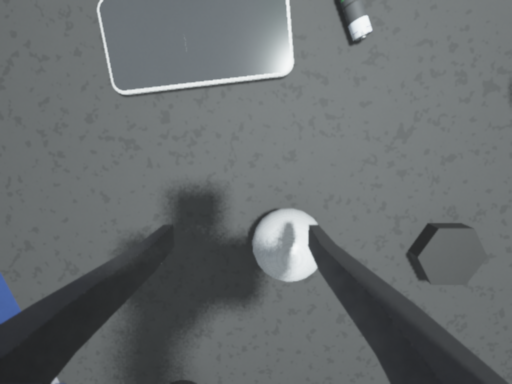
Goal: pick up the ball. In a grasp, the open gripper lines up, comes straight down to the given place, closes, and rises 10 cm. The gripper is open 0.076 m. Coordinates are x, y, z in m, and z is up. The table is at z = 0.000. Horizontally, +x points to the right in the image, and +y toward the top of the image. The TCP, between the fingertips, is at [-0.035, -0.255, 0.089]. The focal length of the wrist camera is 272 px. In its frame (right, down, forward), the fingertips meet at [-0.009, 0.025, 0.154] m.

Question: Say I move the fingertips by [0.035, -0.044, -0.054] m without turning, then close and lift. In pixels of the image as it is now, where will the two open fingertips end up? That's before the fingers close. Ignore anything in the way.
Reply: [241, 264] and [338, 264]

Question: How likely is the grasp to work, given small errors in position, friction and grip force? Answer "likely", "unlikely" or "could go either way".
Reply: likely
